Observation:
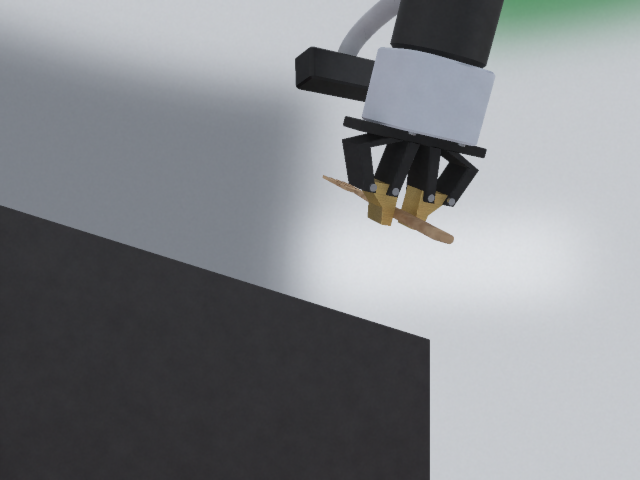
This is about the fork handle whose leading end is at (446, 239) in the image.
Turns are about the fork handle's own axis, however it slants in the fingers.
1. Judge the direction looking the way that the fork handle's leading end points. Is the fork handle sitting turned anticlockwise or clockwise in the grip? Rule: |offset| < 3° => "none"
anticlockwise
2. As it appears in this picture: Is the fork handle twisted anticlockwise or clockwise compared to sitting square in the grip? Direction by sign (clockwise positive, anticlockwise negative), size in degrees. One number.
6
